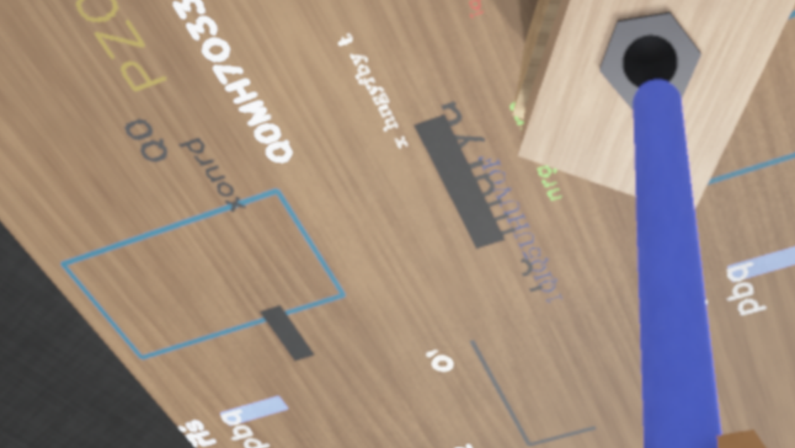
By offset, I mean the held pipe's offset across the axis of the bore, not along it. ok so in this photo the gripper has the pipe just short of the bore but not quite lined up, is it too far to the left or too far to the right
too far to the right

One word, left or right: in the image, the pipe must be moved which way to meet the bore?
left

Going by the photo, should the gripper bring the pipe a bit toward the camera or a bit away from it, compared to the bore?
A bit away from the camera, 0.6 mm.

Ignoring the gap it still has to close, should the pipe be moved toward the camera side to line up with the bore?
No
